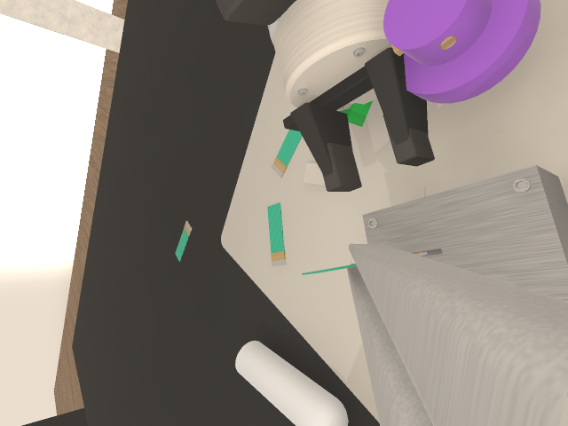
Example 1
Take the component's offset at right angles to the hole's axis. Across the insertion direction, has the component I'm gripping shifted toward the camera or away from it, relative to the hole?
It has shifted away from the camera.

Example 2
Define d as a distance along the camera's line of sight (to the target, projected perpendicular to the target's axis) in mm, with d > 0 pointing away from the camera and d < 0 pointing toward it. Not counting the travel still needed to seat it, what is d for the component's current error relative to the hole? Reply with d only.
2.4

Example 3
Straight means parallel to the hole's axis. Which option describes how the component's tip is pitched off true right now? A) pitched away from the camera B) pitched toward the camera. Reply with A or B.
B

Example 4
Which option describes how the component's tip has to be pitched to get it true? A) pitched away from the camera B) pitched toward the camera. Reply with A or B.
A

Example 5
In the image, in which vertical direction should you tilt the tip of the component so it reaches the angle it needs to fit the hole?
Down

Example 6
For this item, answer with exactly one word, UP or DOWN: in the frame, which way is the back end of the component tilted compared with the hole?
DOWN

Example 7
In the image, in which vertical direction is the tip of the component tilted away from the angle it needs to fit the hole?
Up

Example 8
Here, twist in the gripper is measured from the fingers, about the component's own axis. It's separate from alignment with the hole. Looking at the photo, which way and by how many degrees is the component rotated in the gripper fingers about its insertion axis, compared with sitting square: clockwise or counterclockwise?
counterclockwise, 27°

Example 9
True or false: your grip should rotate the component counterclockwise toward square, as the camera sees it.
False
